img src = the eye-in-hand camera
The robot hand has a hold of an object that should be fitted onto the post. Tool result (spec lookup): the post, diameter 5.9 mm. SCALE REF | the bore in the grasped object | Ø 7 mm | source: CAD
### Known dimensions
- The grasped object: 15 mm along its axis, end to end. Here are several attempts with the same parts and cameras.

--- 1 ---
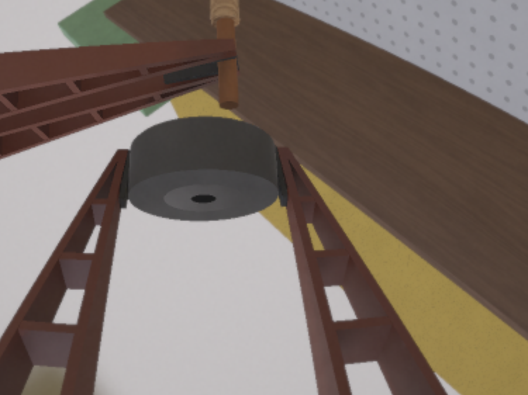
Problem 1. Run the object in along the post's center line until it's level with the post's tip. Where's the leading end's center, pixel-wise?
(201, 108)

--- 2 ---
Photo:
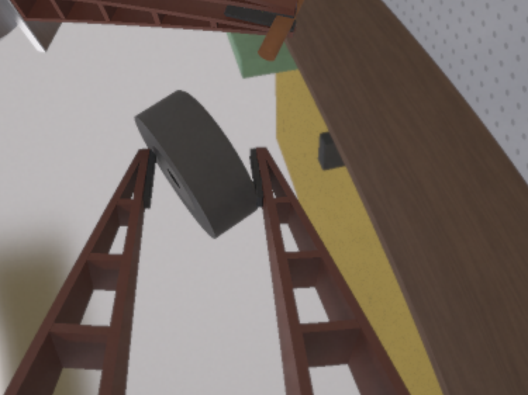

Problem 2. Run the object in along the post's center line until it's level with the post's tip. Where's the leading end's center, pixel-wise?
(264, 58)

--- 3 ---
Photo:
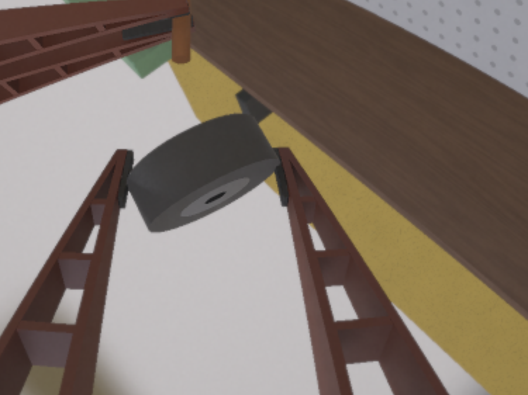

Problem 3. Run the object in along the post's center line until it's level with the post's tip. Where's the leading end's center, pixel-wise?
(190, 59)

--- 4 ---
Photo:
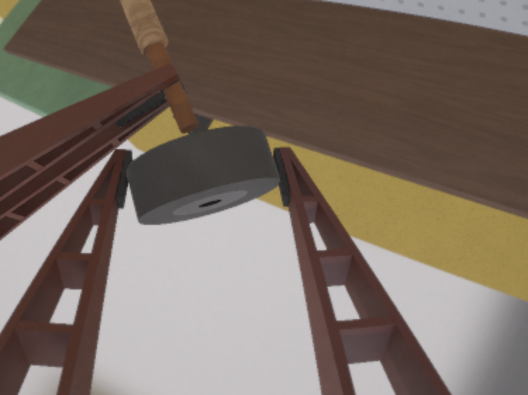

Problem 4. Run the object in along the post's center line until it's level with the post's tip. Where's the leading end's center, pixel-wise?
(185, 129)

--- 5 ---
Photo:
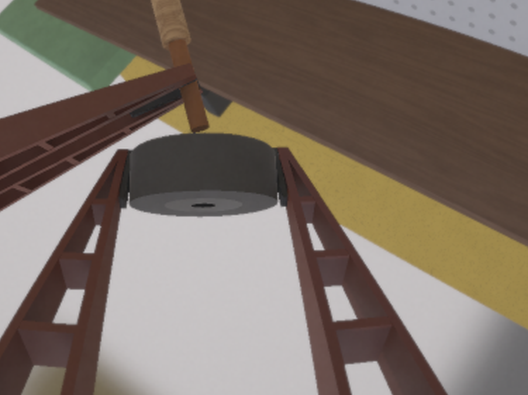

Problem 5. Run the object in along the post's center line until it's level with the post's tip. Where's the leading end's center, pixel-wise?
(195, 126)

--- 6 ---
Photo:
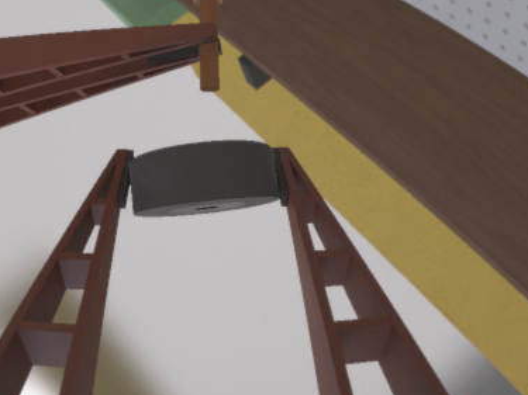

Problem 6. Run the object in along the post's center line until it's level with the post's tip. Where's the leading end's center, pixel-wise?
(199, 89)

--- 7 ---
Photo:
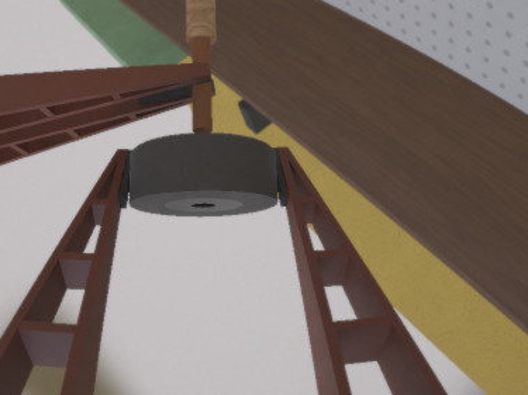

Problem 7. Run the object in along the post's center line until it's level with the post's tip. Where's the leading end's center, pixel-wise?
(202, 130)

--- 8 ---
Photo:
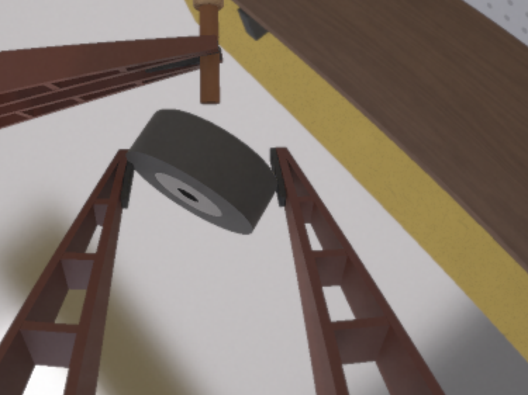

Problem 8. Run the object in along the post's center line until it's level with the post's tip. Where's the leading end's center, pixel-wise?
(214, 103)
